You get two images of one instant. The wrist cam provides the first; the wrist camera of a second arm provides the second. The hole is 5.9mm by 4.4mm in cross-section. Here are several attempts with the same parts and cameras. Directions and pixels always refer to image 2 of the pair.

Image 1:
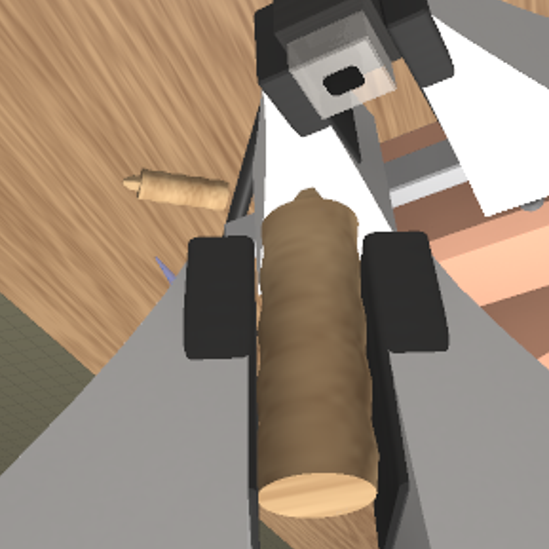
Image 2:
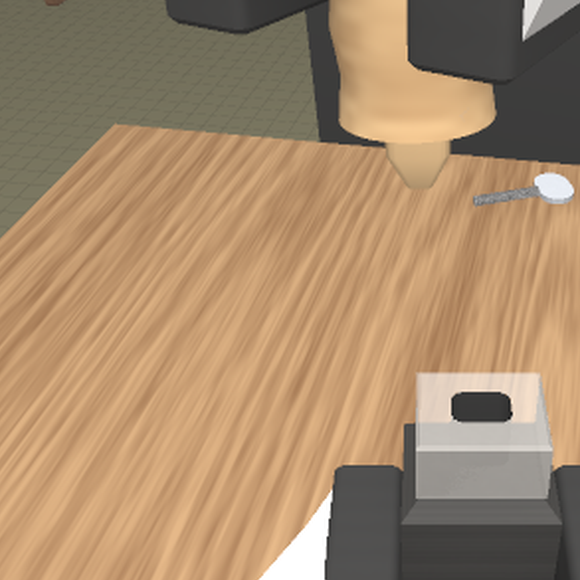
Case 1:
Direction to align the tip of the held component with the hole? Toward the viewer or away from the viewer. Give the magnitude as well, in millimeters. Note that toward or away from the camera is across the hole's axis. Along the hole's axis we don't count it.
2.5 mm toward
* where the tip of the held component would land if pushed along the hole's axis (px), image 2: (421, 388)
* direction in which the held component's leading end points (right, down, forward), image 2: [0.03, 0.79, 0.62]

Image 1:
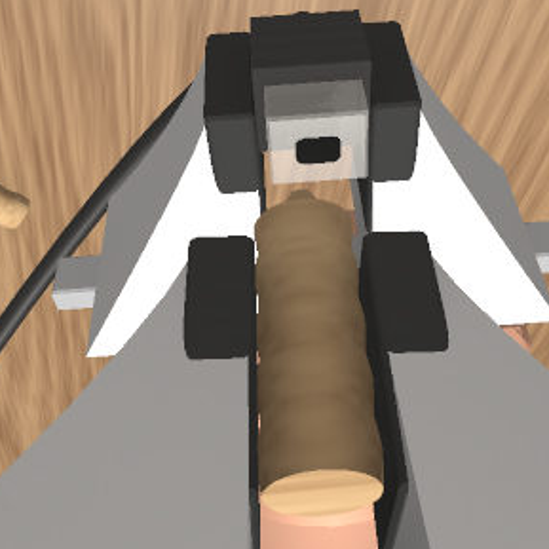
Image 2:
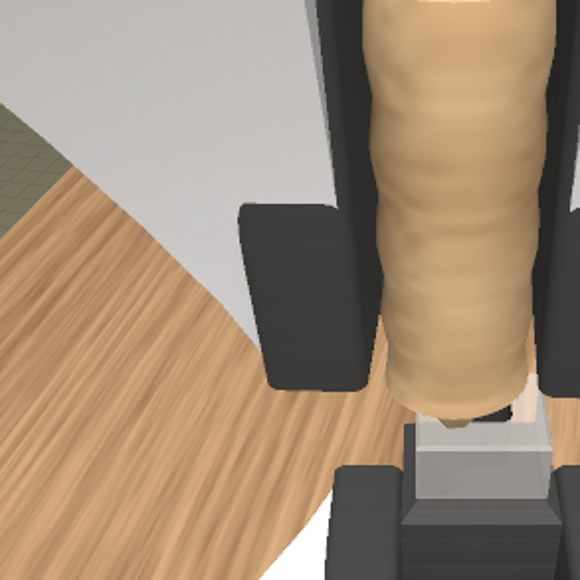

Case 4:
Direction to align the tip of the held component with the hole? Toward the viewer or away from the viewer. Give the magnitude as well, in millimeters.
5.1 mm away
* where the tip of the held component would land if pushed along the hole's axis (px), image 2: (455, 442)
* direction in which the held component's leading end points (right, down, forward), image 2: [0.02, 0.75, 0.66]

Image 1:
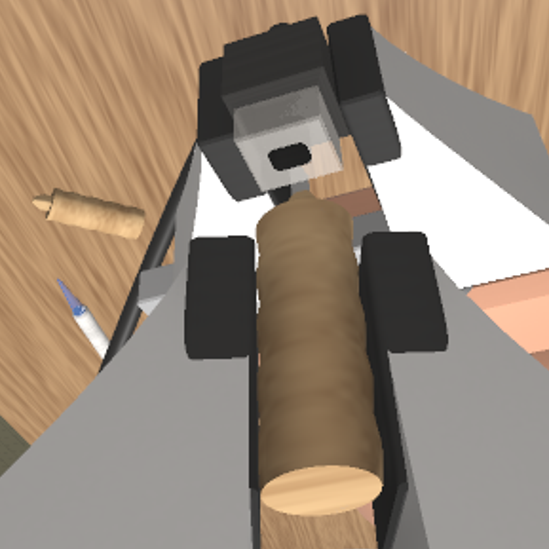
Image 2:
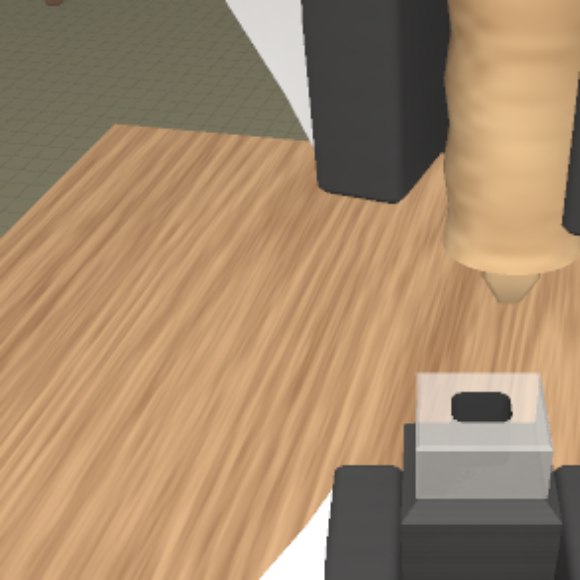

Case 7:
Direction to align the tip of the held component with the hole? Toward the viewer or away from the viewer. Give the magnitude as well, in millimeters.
3.1 mm toward
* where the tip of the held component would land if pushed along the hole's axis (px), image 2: (501, 387)
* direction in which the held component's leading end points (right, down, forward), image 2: [0.00, 0.79, 0.61]

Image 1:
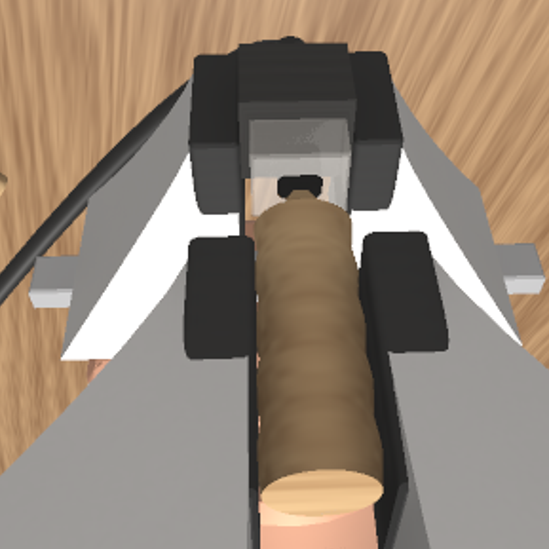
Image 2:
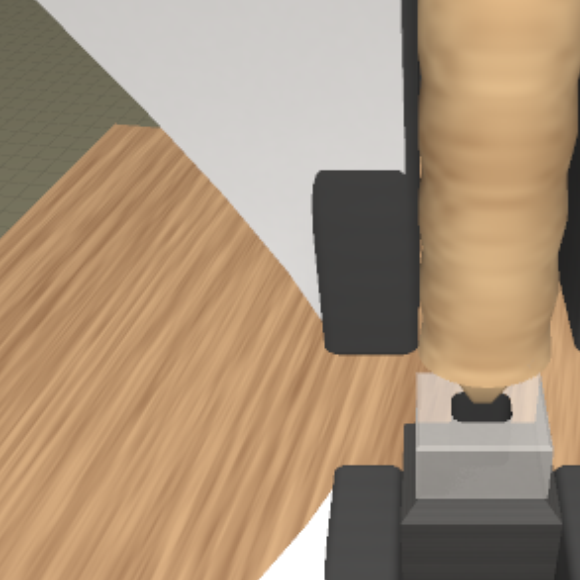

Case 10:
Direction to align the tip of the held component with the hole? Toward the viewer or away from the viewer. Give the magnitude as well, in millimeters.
0.0 mm
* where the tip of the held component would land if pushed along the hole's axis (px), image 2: (481, 406)
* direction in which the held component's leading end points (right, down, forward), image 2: [0.00, 0.79, 0.62]

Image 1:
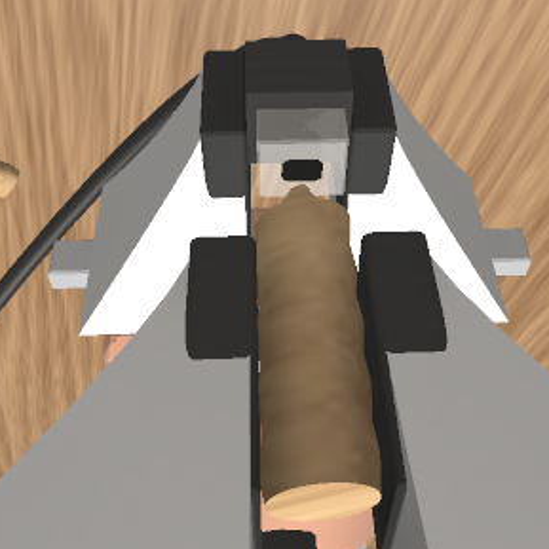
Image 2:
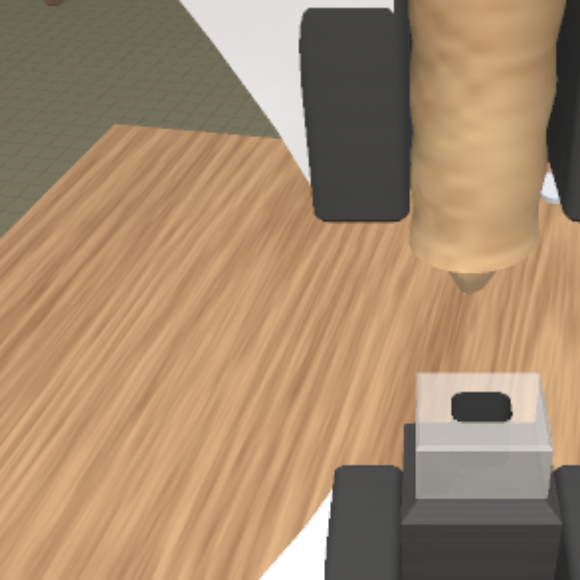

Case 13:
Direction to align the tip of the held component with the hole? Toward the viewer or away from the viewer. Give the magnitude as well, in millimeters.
6.3 mm toward
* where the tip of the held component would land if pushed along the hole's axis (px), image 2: (468, 365)
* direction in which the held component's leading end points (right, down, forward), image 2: [-0.01, 0.74, 0.68]

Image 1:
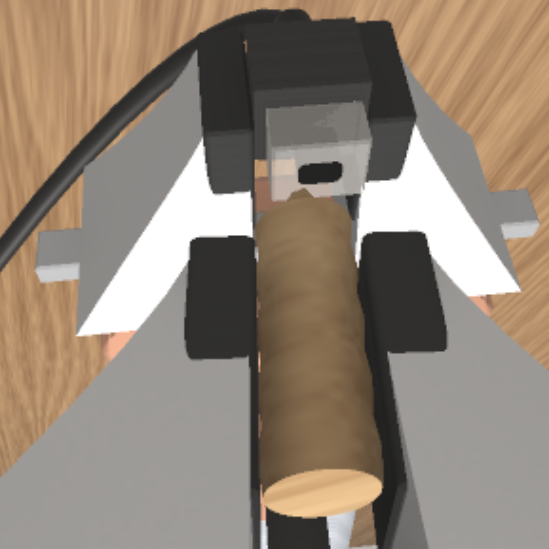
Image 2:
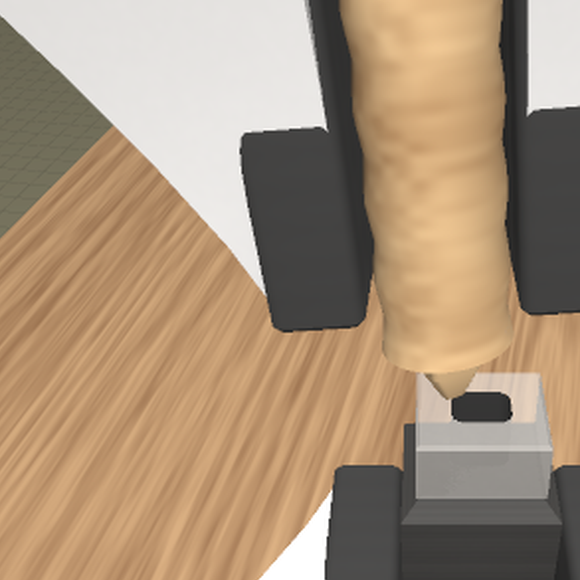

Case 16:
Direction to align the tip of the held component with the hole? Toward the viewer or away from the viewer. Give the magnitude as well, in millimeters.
1.0 mm away
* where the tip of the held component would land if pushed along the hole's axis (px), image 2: (451, 412)
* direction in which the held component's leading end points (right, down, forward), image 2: [0.08, 0.85, 0.52]
